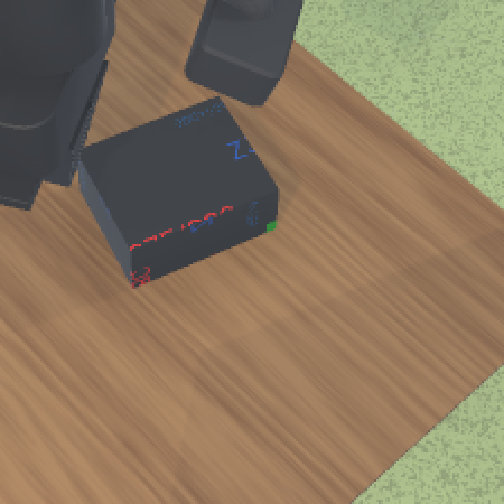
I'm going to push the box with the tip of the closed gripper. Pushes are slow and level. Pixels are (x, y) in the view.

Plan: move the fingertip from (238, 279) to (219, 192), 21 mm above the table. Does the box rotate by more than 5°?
Yes
